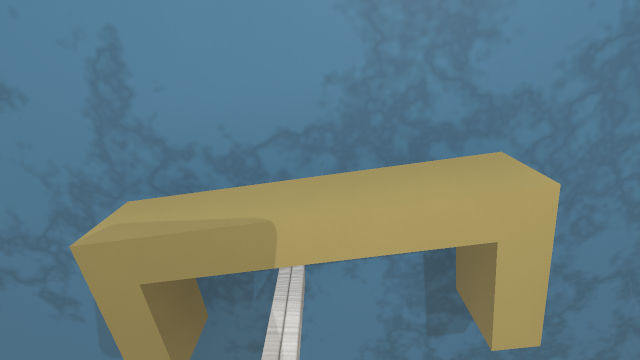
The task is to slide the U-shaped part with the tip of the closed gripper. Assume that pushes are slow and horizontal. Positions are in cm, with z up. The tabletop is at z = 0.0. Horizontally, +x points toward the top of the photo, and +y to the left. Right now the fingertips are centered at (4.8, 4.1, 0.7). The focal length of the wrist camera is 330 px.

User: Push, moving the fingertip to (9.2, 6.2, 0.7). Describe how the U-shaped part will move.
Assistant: It slides, and turns clockwise by about 15° (seen from above).

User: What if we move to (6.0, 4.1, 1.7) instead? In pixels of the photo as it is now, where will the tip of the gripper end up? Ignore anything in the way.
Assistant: (289, 263)

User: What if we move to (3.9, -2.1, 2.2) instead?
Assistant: (456, 319)
